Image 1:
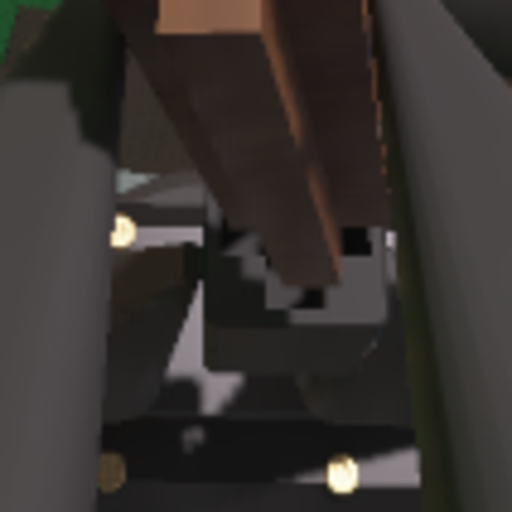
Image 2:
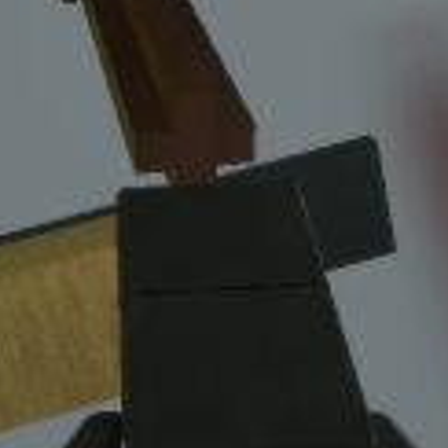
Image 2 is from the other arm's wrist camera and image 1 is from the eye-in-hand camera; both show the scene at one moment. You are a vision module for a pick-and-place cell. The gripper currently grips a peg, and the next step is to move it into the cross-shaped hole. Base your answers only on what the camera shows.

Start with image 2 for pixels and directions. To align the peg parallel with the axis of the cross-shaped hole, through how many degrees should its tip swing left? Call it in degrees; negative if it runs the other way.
7
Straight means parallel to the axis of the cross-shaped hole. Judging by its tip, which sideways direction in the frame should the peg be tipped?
Left
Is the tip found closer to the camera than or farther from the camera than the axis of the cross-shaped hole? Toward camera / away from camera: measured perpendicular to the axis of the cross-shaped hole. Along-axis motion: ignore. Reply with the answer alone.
Closer
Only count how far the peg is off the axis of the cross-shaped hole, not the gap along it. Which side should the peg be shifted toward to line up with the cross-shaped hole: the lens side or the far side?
the far side
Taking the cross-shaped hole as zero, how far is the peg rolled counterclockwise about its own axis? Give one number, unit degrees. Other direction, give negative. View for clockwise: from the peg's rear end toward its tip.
0
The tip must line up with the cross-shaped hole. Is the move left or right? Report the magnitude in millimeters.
Left, 0.6 mm
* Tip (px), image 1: (310,197)
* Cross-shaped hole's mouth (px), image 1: (294,224)
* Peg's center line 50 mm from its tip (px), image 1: (259,41)
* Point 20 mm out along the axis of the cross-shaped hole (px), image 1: (304,181)
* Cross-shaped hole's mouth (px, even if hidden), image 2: (207,260)
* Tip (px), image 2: (195,149)
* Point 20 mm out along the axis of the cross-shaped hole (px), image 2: (193,166)
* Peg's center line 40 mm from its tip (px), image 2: (142,22)
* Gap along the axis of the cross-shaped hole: 21.2 mm
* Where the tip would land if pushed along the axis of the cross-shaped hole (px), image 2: (212,247)
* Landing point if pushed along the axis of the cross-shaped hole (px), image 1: (299,241)
